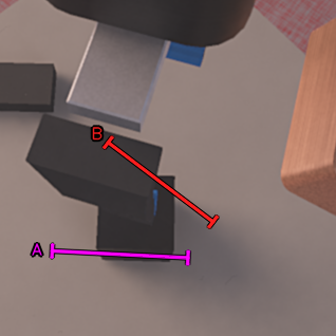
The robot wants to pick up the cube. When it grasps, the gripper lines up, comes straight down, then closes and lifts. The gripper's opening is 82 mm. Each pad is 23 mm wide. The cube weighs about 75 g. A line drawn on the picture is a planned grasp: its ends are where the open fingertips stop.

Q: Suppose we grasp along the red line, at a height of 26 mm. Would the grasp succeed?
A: No
